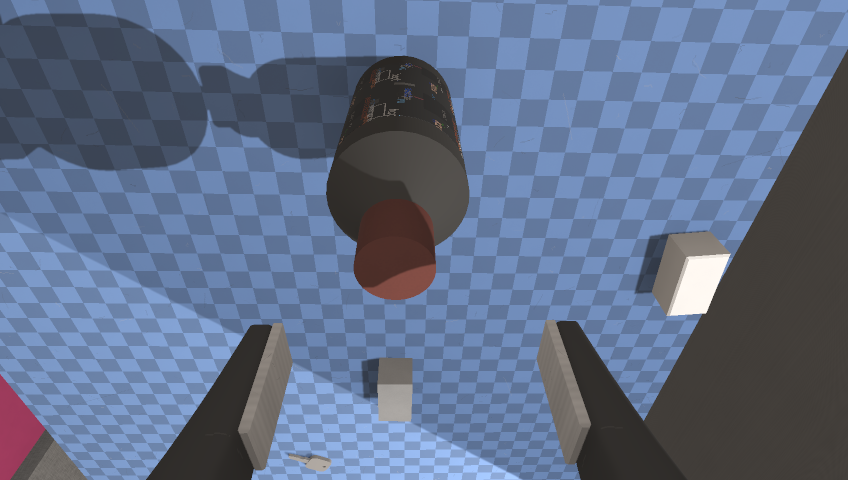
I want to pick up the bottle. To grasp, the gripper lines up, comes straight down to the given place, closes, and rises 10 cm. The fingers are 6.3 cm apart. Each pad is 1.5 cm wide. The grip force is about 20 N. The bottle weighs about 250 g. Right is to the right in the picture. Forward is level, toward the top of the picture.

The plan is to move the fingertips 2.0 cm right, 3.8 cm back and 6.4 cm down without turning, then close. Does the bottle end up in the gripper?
No.
